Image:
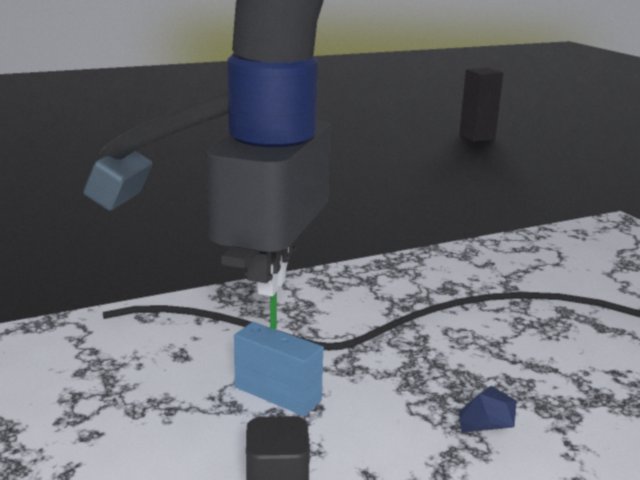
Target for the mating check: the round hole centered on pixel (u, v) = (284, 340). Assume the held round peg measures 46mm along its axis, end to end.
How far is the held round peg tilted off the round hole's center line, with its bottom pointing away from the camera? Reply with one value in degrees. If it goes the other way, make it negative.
0
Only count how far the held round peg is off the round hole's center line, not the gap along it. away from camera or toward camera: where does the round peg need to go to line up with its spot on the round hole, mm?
toward camera, 4.8 mm
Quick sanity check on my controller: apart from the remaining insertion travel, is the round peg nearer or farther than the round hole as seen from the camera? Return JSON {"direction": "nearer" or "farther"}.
{"direction": "farther"}
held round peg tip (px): [273, 327]
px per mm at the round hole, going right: 1.4
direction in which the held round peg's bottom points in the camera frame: [-0.03, 0.92, 0.40]
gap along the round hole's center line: 7.2 mm
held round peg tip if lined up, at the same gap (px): [284, 331]
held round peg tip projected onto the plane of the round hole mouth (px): [273, 336]
